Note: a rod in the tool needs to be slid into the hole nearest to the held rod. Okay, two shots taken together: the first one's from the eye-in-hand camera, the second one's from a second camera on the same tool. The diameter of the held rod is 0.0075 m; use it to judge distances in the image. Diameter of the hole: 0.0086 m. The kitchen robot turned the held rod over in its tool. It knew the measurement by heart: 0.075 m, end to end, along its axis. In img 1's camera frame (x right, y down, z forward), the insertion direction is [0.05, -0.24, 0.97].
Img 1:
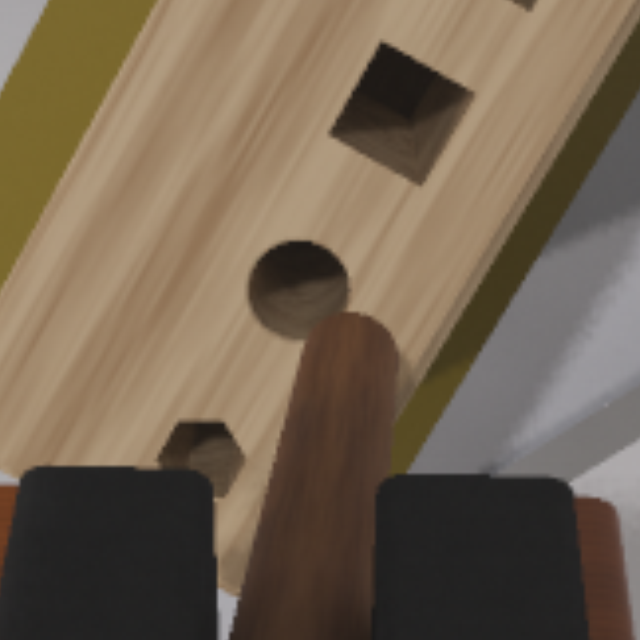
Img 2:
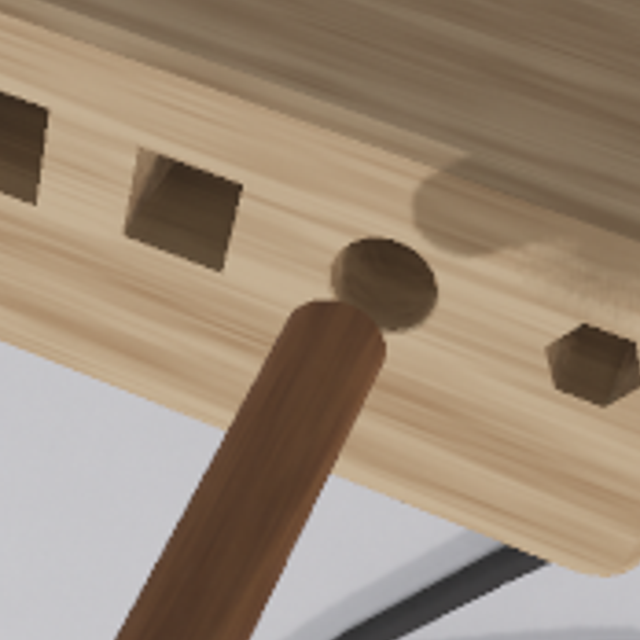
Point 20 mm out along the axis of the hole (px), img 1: (292, 354)
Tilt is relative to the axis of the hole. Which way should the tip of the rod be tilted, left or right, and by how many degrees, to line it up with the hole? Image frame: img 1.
Left, 3 degrees
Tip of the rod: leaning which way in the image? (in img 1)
Right
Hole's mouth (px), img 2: (382, 286)
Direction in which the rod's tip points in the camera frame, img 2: [0.42, -0.70, 0.57]
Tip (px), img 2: (334, 342)
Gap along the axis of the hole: 13.7 mm
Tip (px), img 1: (350, 359)
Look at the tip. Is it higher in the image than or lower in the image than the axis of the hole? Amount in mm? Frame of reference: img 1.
Lower, 2.1 mm
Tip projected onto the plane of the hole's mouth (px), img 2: (394, 237)
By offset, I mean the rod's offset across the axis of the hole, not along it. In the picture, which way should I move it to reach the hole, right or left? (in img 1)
left
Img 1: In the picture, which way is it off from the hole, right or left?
right
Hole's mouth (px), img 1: (299, 291)
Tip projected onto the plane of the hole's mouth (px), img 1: (350, 315)
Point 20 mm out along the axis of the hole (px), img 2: (294, 444)
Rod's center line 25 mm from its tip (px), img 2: (211, 583)
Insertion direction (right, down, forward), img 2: [0.44, -0.67, 0.60]
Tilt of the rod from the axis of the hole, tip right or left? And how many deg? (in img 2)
Left, 2°
